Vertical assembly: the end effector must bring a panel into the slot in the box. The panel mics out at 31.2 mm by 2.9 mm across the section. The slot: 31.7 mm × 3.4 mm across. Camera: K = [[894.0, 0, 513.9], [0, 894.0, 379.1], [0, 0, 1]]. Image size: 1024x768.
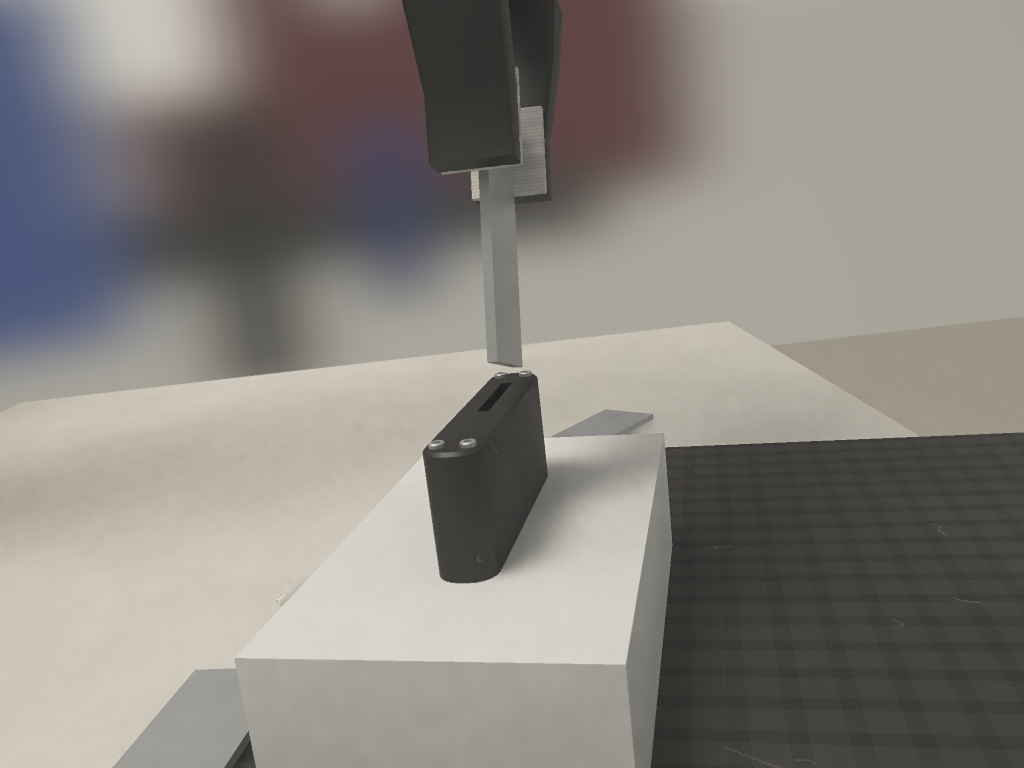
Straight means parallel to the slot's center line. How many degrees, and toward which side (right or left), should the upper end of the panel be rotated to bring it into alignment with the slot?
4° to the left
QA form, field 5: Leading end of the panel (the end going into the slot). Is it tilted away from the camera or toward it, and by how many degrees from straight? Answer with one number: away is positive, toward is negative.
-16°
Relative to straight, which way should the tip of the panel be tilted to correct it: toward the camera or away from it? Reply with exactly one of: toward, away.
away
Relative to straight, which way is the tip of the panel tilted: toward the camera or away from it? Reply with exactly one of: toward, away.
toward
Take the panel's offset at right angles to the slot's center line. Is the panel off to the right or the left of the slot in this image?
The right
